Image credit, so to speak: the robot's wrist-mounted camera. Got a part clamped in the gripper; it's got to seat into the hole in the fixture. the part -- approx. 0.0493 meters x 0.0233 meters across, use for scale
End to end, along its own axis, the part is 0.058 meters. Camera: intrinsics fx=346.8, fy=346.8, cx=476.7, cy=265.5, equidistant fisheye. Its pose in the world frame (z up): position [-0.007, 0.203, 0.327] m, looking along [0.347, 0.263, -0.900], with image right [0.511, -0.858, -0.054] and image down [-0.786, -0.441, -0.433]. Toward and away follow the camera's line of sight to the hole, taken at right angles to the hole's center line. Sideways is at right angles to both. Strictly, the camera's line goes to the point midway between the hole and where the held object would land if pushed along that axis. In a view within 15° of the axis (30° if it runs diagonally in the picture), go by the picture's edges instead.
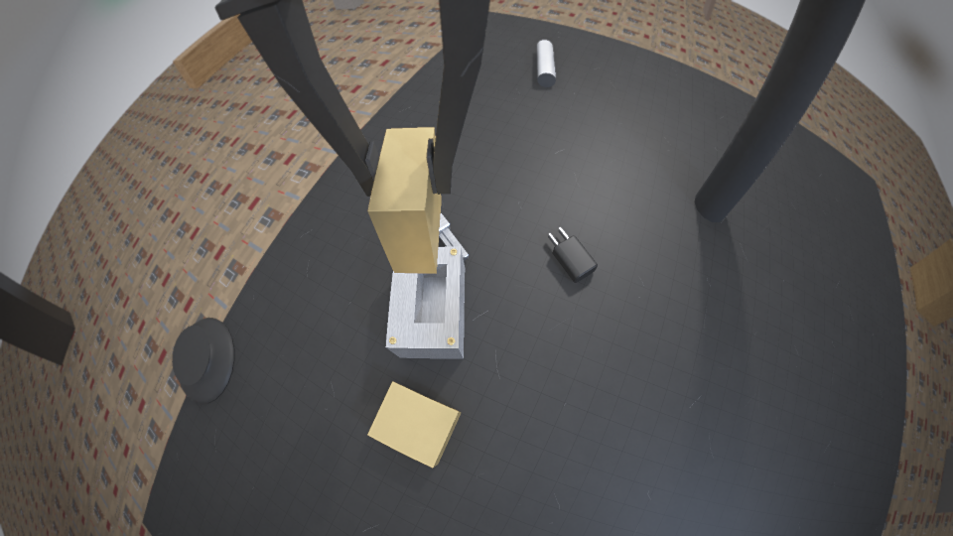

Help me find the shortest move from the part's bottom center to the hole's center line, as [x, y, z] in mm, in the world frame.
[-5.9, 6.0, 0.0]

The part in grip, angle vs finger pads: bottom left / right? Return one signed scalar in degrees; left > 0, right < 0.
1

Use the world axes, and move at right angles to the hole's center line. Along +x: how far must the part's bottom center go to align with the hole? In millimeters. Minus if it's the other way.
-5.9

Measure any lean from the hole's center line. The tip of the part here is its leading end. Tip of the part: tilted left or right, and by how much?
Left by 4°

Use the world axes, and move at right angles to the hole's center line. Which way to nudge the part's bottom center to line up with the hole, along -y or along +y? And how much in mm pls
6.0 mm +y

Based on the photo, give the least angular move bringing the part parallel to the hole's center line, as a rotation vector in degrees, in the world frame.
[-3, -3, 0]

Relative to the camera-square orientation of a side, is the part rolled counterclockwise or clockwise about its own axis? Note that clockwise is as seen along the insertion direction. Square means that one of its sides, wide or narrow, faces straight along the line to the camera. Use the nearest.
Clockwise

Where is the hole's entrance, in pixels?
[430, 292]

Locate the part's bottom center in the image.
[418, 234]

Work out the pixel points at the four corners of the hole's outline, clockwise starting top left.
[418, 264], [447, 264], [444, 323], [413, 323]

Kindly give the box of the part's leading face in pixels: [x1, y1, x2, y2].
[394, 200, 441, 273]

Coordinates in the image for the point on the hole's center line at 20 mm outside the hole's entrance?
[426, 283]

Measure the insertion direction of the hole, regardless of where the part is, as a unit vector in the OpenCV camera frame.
[0.05, 0.43, 0.90]

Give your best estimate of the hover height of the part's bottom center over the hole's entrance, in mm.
86.4

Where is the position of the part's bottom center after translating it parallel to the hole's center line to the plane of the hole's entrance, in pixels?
[441, 290]
